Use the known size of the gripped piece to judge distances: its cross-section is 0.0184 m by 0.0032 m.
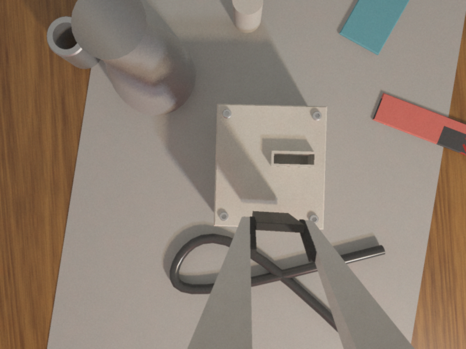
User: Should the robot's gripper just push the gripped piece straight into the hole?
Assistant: Not yet. Shift the gripped piece 12.2 mm right and 28.9 mm up in the image. Then push it straight in.
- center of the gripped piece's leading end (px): (270, 214)
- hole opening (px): (294, 158)
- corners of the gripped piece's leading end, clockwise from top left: (252, 210), (288, 212), (287, 219), (252, 216)
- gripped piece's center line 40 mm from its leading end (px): (279, 226)
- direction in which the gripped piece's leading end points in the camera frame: [0.03, 0.01, 1.00]
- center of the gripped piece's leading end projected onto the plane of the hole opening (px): (270, 214)
